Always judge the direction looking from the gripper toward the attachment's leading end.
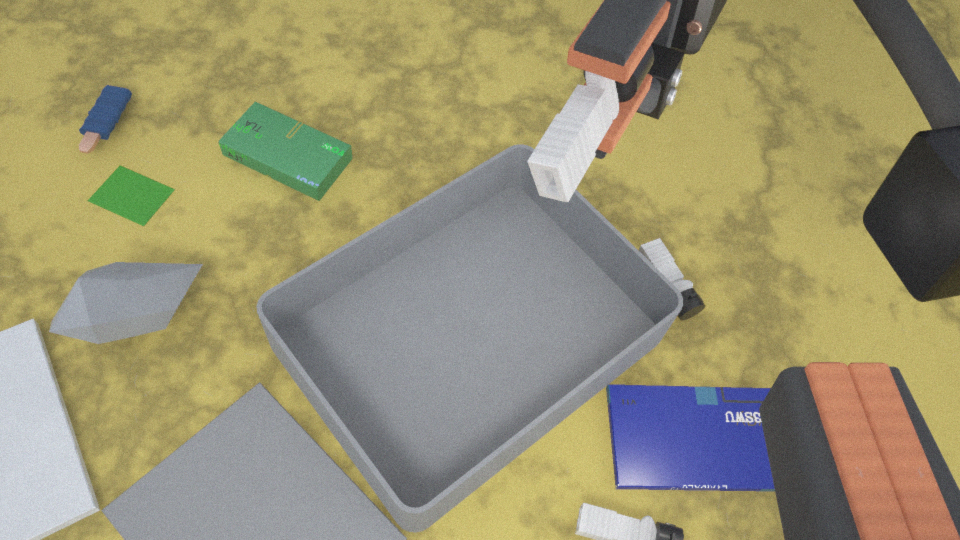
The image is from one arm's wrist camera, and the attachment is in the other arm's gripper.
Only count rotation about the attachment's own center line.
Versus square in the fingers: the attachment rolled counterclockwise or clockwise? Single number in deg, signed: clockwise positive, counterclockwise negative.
+15
